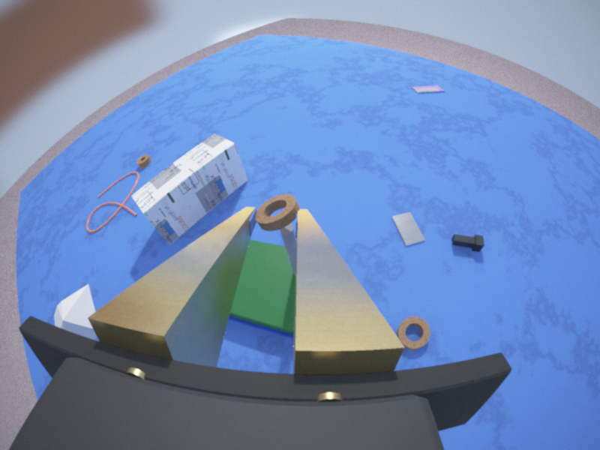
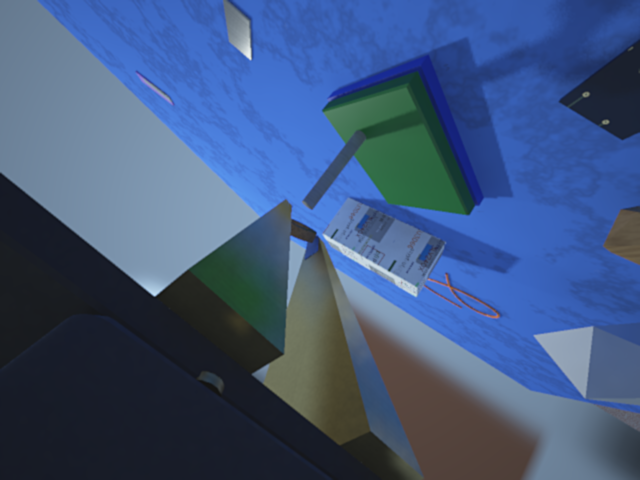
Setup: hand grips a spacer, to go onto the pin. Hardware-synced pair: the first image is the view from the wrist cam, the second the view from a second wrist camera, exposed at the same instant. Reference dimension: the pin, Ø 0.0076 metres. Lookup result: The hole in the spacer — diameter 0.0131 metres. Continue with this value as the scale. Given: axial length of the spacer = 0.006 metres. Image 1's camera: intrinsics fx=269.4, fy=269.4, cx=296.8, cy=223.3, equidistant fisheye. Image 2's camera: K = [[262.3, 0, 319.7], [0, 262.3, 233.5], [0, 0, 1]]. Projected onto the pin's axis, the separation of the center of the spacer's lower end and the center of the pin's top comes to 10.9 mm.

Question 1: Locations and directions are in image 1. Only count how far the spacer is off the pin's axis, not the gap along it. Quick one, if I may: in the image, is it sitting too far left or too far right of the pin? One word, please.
left
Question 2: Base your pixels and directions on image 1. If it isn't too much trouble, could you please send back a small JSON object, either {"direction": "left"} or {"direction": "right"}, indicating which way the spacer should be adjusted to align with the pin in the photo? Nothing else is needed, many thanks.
{"direction": "right"}
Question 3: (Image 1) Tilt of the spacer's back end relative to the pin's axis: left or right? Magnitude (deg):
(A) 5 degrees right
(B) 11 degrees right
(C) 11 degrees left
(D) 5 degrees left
C
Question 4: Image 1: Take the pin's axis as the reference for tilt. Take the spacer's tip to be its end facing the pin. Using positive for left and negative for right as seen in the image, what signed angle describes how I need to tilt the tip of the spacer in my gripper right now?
11°
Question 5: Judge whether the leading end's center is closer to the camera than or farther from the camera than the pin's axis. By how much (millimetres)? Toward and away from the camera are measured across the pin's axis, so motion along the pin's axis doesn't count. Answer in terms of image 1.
0.6 mm farther
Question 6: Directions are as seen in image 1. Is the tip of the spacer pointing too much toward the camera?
Yes
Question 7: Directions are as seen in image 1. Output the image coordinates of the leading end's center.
(279, 216)
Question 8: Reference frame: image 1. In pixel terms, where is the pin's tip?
(286, 228)
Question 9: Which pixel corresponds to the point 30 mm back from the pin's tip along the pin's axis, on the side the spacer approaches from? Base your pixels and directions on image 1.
(276, 190)
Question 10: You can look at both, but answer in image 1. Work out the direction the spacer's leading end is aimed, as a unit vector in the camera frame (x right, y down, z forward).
[0.38, 0.73, 0.57]
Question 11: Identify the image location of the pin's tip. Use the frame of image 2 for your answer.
(307, 205)
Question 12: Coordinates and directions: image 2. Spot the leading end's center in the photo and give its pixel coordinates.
(297, 223)
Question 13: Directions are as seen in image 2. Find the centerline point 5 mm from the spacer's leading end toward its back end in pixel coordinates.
(293, 231)
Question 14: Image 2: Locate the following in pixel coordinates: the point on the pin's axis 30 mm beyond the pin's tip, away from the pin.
(273, 250)
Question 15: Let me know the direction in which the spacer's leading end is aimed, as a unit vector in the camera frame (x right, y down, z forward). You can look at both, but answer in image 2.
[0.43, -0.89, -0.11]
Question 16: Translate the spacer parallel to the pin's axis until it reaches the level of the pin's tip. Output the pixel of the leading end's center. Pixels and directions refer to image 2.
(309, 207)
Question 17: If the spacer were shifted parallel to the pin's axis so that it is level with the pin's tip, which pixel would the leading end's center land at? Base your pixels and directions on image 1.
(283, 228)
